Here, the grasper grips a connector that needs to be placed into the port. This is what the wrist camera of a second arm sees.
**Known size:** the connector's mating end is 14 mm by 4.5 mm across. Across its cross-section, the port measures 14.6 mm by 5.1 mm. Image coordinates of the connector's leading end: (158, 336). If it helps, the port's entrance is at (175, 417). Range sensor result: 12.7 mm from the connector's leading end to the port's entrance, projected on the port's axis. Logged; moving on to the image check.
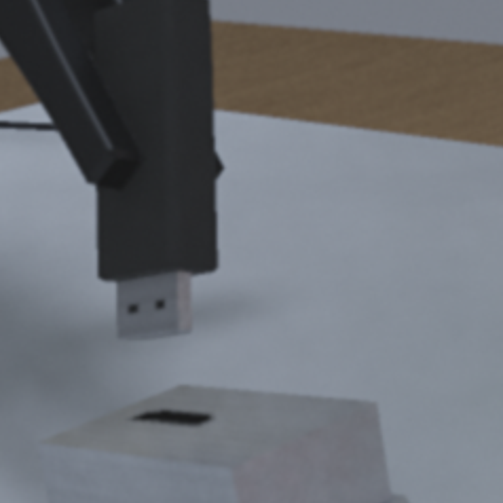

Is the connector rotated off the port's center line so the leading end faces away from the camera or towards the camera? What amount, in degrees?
18° towards
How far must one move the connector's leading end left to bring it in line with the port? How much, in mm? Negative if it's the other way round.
0
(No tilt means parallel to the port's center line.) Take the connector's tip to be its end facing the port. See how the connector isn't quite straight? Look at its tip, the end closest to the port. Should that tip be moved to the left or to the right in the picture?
Right
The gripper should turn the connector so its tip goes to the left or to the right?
So the tip goes to the right.
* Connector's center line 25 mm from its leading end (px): (154, 171)
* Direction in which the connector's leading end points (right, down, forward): [0.03, 0.99, -0.15]
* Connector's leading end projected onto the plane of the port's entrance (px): (173, 417)
